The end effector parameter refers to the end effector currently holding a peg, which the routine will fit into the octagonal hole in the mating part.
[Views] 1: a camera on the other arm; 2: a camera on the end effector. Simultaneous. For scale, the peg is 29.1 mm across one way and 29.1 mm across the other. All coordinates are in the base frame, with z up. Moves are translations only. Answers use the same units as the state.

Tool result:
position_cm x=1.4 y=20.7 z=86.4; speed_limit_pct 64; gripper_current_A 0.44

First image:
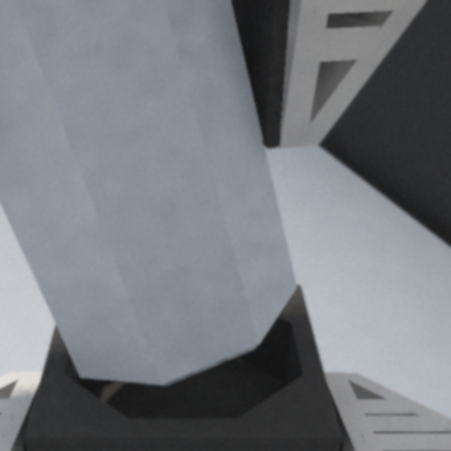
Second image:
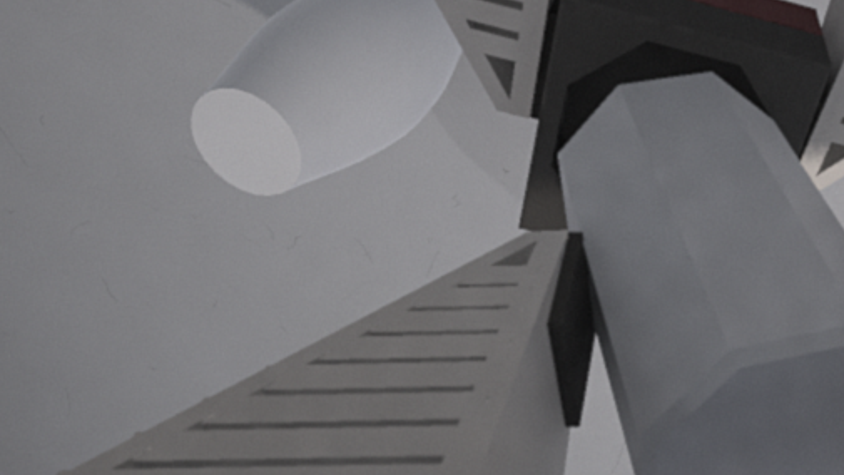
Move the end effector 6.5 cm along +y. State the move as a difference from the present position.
x=0.0 y=6.5 z=0.0

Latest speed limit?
64%
